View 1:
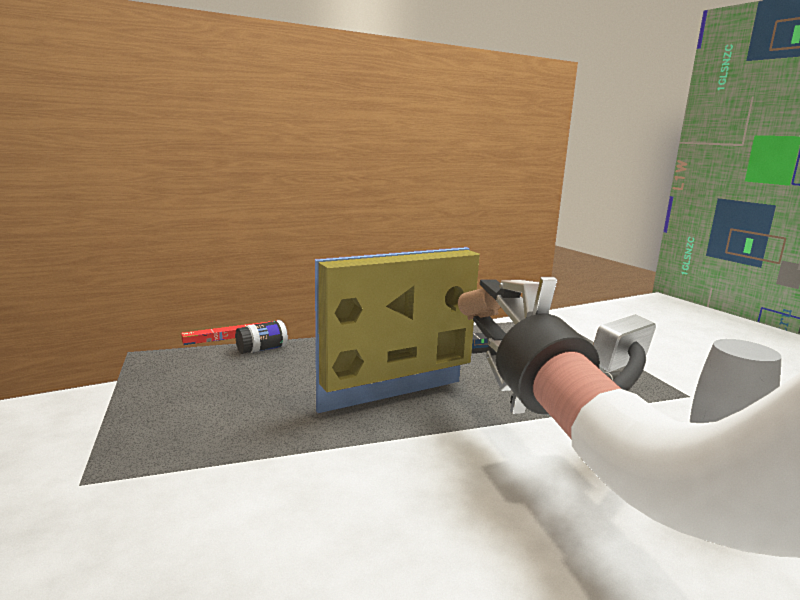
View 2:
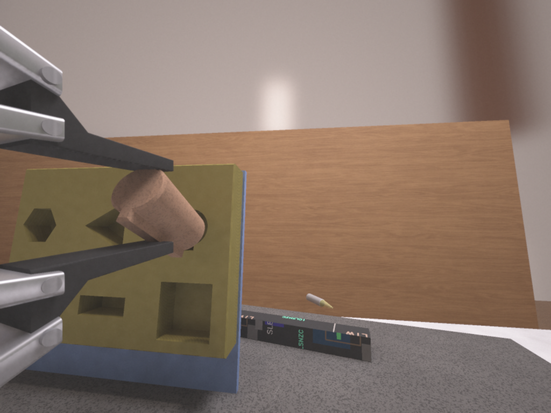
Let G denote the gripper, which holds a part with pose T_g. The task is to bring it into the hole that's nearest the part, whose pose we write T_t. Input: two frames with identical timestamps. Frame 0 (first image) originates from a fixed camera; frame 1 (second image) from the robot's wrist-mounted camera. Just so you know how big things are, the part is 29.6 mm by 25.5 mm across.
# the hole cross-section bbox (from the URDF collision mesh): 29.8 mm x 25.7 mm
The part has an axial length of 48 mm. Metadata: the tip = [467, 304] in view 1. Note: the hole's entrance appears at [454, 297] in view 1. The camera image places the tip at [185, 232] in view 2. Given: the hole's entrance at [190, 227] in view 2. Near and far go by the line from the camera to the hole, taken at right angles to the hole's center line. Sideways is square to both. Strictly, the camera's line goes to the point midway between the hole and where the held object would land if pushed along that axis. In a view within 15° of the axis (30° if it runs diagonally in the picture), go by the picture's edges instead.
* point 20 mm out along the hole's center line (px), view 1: [465, 302]
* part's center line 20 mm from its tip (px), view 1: [477, 301]
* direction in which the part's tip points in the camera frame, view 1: [-0.46, 0.14, 0.87]
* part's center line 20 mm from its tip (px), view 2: [169, 217]
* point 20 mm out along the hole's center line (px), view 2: [174, 225]
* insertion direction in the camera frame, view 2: [0.13, 0.14, 0.98]
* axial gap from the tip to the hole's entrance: 0.0161 m
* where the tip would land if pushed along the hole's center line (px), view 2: [198, 232]
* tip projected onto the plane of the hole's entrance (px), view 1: [458, 300]

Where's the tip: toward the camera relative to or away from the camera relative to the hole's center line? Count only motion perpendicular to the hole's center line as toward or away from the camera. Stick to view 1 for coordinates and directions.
away

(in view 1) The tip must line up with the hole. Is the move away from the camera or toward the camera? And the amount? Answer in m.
0.0072 m toward

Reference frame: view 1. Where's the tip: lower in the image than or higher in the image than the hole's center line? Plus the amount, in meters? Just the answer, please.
0.0010 m lower

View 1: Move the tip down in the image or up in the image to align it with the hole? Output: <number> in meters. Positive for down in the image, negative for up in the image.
-0.0010

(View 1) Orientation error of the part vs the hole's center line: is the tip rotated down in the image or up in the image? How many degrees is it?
21° down

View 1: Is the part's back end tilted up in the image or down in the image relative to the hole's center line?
up

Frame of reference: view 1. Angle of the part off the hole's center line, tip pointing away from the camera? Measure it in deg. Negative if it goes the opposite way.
11

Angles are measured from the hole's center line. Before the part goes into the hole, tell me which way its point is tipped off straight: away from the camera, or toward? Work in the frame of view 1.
Away

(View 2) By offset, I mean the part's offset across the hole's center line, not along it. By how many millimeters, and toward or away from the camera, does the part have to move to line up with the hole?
6.2 mm away from the camera.

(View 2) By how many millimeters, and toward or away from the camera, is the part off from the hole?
6.2 mm toward the camera.
